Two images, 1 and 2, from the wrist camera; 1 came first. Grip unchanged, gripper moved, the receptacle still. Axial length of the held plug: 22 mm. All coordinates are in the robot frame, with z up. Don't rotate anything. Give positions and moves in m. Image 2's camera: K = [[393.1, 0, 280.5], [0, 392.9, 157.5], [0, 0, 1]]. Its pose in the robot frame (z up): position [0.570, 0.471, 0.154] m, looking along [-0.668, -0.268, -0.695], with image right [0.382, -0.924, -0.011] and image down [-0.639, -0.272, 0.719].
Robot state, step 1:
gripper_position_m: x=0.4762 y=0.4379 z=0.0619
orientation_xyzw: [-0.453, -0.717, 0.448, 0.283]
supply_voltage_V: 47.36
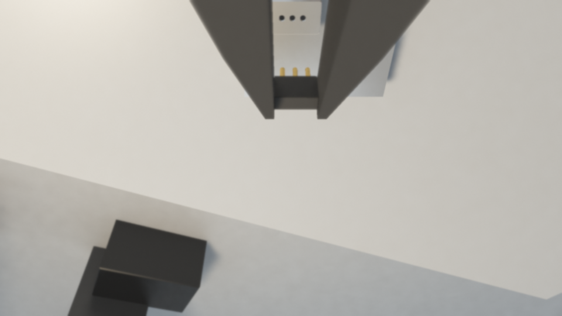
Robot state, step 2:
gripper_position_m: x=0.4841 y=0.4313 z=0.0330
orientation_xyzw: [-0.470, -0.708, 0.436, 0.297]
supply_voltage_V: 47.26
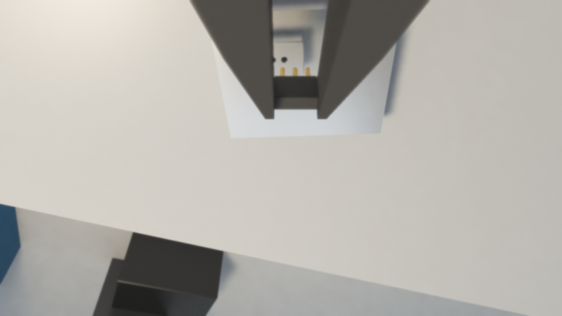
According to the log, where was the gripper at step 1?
x=0.4762 y=0.4379 z=0.0619
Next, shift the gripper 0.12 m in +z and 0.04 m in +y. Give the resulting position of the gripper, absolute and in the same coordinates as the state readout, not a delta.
x=0.4841 y=0.4713 z=0.1530
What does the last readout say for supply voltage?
47.26 V
